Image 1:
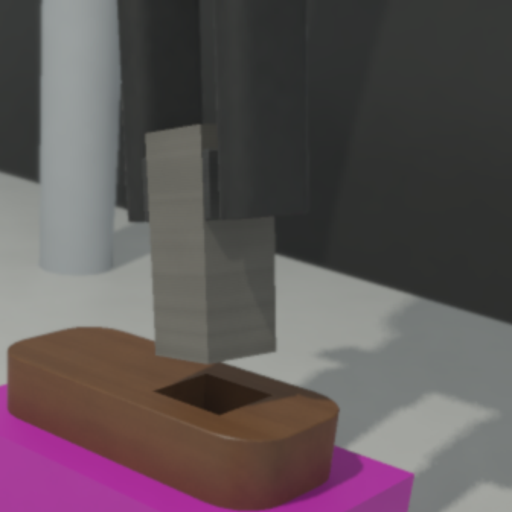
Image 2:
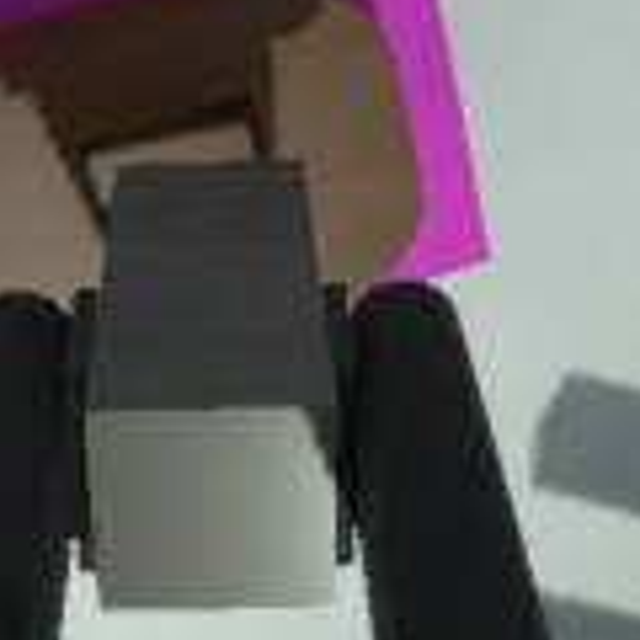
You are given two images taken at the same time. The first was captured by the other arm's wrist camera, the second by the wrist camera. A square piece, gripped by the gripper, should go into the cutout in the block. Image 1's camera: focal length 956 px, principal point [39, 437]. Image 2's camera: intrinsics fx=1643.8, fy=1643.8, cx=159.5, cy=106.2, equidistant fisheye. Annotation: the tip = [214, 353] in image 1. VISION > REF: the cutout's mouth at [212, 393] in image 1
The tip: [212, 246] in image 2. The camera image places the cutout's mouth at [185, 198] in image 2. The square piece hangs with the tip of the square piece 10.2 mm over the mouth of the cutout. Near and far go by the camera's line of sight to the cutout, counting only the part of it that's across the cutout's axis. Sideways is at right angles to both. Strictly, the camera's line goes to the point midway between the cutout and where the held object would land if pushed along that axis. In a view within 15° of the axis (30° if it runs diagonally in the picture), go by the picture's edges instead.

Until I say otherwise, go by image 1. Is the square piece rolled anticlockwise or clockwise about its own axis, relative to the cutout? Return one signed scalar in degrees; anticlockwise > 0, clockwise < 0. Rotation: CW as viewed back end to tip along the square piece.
-12

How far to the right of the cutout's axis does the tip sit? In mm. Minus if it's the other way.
-0.3

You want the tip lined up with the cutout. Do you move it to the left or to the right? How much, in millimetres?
0.3 mm right

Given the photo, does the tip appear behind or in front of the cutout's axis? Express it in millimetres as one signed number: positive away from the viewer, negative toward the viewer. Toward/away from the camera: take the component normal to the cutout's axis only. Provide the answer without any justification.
-1.5

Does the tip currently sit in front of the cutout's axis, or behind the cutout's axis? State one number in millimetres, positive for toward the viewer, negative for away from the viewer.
+1.5

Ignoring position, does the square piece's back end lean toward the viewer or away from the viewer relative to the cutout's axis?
Away

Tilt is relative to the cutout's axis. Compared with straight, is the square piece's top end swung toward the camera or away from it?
The top end is swung away from the camera.

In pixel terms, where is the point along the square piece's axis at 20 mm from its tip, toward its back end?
[212, 265]

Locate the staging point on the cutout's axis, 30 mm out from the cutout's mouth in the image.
[224, 266]

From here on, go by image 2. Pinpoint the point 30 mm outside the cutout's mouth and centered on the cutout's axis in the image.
[241, 323]

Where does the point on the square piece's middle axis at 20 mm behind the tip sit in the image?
[212, 336]

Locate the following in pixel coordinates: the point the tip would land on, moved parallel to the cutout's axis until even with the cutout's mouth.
[194, 207]

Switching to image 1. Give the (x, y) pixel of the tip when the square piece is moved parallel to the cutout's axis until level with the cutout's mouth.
[211, 395]

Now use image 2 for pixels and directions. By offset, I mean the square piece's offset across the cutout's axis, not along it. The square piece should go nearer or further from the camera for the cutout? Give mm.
Nearer, 1.5 mm.

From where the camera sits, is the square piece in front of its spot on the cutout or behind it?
behind
